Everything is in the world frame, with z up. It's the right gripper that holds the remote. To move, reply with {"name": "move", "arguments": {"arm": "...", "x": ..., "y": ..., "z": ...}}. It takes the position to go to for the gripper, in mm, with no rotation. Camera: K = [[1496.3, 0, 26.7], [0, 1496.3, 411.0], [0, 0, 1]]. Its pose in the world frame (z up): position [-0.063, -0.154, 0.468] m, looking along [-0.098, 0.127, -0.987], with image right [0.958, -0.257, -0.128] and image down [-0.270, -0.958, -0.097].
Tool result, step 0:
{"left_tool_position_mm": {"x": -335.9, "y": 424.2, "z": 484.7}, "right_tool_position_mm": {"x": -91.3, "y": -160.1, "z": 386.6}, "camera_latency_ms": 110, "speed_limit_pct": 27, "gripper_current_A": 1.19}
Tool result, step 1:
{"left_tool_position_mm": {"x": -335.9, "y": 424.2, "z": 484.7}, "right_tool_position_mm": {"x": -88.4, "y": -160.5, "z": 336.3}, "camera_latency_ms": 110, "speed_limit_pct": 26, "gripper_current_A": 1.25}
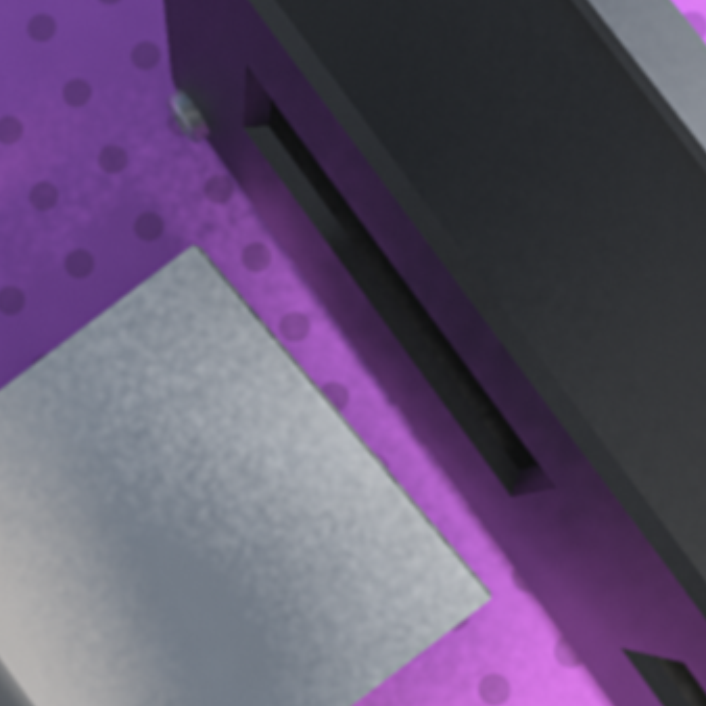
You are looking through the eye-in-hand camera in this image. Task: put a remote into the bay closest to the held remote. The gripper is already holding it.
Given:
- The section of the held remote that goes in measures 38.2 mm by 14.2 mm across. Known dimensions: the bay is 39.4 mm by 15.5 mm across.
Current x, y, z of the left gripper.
{"x": -335.9, "y": 424.2, "z": 484.7}
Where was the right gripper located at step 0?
{"x": -91.3, "y": -160.1, "z": 386.6}
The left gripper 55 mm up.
{"name": "move", "arguments": {"arm": "left", "x": -335.9, "y": 424.2, "z": 539.7}}
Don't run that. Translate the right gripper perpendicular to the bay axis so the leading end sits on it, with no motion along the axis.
{"name": "move", "arguments": {"arm": "right", "x": -90.9, "y": -153.2, "z": 336.5}}
